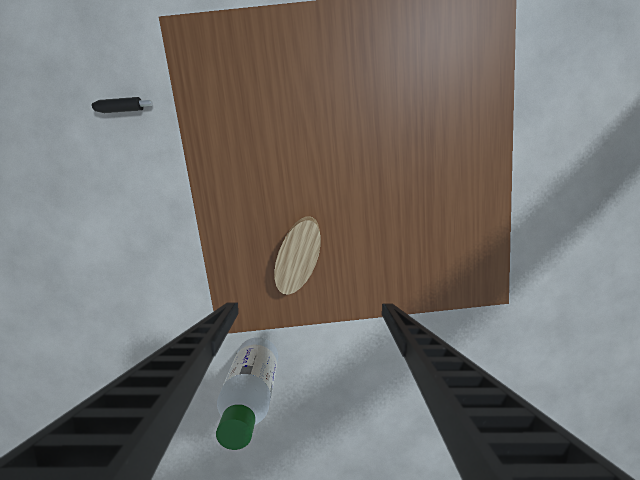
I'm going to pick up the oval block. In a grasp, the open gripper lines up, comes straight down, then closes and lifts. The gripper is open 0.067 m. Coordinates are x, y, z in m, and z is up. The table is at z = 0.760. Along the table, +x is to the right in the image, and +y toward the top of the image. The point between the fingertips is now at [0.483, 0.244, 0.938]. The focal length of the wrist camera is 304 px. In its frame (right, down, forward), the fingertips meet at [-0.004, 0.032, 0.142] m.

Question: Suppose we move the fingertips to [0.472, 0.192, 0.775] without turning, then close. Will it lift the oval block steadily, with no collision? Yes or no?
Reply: No

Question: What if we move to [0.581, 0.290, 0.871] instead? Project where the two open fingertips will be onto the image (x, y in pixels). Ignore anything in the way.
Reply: [409, 198] and [509, 200]

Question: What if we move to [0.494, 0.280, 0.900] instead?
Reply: [271, 219] and [388, 221]

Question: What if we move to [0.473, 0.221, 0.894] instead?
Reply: [242, 311] and [349, 312]

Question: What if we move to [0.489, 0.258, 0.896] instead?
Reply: [265, 255] and [377, 256]
